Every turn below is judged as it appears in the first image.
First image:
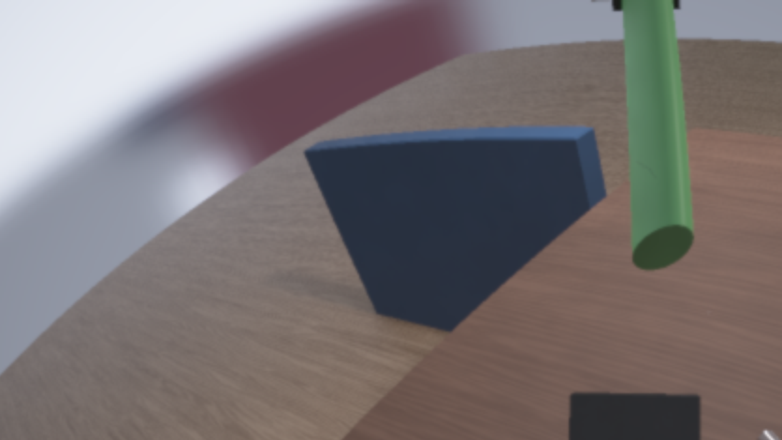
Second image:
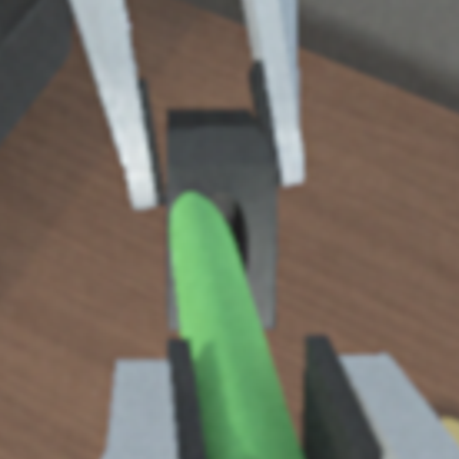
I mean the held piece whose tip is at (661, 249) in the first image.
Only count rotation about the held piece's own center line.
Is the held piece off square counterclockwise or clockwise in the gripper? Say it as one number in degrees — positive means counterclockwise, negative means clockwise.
-17
